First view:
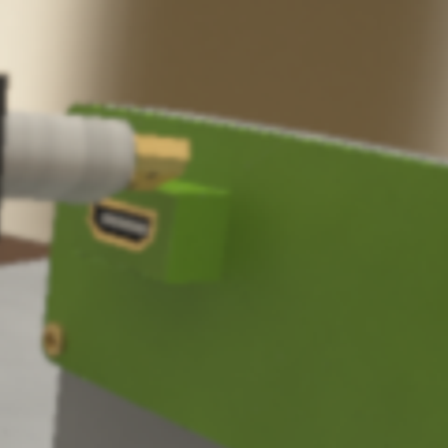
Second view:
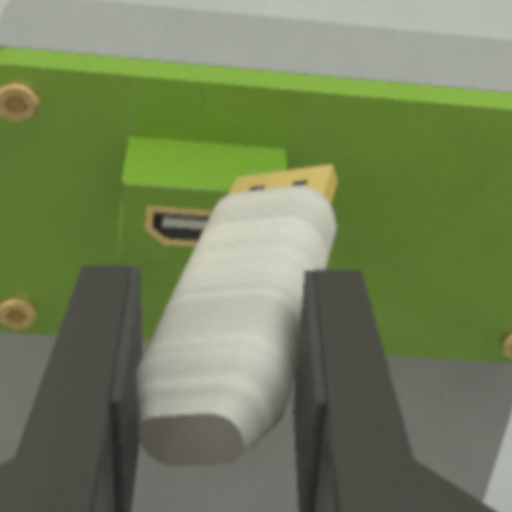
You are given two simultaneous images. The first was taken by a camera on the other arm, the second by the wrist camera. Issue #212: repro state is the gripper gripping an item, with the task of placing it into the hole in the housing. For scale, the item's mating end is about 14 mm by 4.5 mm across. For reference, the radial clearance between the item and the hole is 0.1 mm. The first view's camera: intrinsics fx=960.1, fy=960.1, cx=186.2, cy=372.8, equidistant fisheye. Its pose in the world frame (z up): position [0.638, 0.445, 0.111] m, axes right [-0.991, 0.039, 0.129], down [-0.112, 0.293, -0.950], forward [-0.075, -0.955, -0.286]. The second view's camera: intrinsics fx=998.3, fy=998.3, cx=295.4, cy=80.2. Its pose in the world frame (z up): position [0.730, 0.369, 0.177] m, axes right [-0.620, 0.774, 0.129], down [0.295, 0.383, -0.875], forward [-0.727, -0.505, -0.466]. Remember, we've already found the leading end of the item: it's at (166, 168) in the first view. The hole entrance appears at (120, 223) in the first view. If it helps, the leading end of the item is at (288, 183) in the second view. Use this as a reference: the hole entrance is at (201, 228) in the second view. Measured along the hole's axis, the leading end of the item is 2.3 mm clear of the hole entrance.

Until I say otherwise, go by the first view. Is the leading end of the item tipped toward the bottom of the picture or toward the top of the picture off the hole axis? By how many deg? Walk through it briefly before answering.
Leading end at (166, 168)
20 mm back along its center line: (39, 158)
If it were straight, that would be at (56, 164)
The difference has a component of 7.3 px toward the top of the picture
At about 7.33 px/mm, that's 7.3 / 7.33 = 1.0 mm
Its back end leans asin(1.0 / 20) = 3° that way, so its leading end points toward the bottom of the picture
Answer: 3° down
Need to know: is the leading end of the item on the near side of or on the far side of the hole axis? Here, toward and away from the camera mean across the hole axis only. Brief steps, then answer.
The first view: leading end at (166, 168), hole at (120, 223)
The second view: leading end at (288, 183), hole at (201, 228)
Let g be the gap along the axis, d the offset away from the first view's camera, and s the offset downward in the first view
s ≈ -8.6 mm
In the first view it looks -6.8 mm out along the axis: 0.76 g + 0.65 d + 0.02 s = -6.8
In the second view it looks 11.7 mm across the axis (right is positive): -0.99 d + 0.11 s = 11.7
Solving: g = 2.2 mm, d = -12.8 mm
Answer: Near side
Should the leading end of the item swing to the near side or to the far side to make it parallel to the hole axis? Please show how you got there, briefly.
If it were straight, the item would be seen about 47° from end-on
It's seen about 61° from end-on
Its back end leans 61 - 47 = 14° to the far side, so its leading end points to the near side
Answer: Far side
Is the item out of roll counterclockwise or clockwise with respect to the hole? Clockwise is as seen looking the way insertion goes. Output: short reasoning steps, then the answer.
Across its leading end, its midline runs from (165, 154) to (166, 183)
Matched to the hole, that would run from (168, 153) to (164, 183)
So it's rolled about 22° counterclockwise
Answer: Counterclockwise
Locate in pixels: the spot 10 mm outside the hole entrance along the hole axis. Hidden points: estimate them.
(70, 224)
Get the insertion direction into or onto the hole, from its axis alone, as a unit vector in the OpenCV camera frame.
[0.71, -0.11, 0.69]
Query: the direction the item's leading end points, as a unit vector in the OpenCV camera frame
[0.86, -0.02, 0.51]
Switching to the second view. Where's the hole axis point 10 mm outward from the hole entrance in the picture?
(199, 272)
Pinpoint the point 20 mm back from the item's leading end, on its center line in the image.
(256, 269)
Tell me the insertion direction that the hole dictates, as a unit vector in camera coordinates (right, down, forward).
[-0.05, -0.48, 0.88]
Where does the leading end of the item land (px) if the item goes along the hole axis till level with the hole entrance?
(287, 174)
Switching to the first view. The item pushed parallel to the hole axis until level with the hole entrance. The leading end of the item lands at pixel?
(177, 169)
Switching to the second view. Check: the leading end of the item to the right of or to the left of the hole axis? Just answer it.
Right
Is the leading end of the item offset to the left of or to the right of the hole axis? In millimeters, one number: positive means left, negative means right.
-12.4
